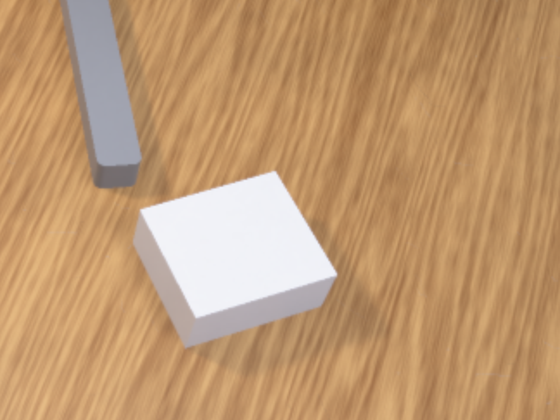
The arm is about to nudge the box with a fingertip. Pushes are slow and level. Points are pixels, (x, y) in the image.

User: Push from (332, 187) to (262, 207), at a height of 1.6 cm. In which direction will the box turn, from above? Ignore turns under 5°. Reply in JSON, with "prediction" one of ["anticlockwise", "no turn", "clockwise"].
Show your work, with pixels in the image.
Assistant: In the image, it goes mostly left.
The center of mass is at (231, 258).
The push's line passes above the center of mass.
Pushing left, above the center of mass, turns it counterclockwise.
Answer: {"prediction": "anticlockwise"}
